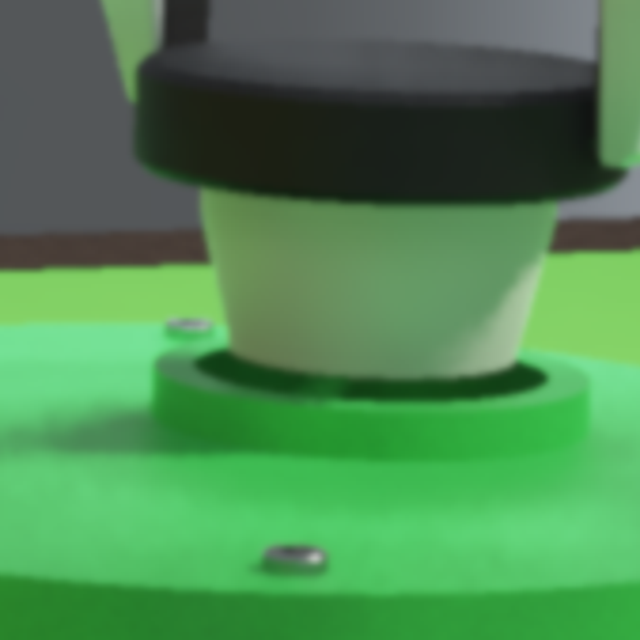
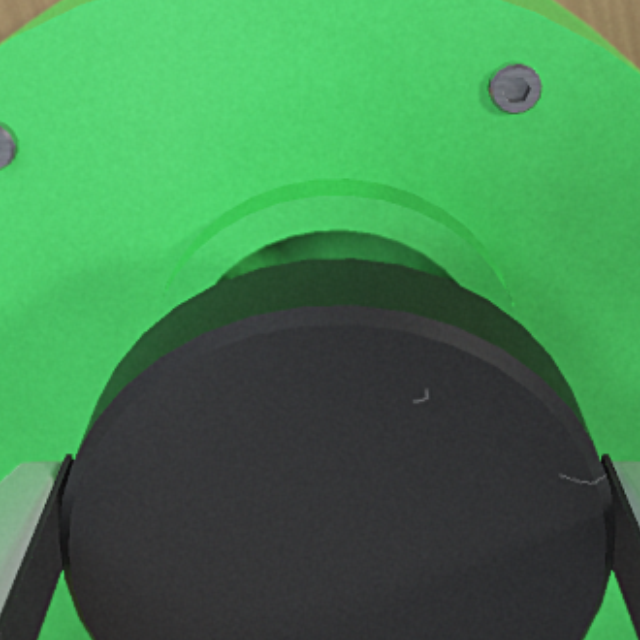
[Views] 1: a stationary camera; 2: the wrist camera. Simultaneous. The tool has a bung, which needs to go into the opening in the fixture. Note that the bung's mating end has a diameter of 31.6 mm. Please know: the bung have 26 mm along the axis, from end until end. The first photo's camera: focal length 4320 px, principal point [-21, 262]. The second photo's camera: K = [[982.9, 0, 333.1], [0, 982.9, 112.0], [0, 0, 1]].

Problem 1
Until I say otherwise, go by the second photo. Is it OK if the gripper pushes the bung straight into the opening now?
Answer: Yes. It's lined up and straight, so push it straight in.
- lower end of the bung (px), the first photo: [371, 351]
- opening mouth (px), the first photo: [370, 369]
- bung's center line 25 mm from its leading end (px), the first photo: [383, 76]
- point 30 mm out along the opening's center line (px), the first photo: [384, 38]
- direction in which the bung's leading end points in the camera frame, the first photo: [-0.03, 0.99, 0.16]
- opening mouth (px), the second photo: [336, 368]
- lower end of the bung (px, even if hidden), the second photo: [336, 377]
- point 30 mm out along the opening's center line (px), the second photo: [337, 584]
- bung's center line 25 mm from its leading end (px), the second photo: [337, 552]
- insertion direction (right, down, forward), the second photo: [0.00, -0.30, 0.95]
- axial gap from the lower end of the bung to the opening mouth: 0.0016 m
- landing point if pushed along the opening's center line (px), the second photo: [336, 368]
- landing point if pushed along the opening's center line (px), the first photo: [370, 369]
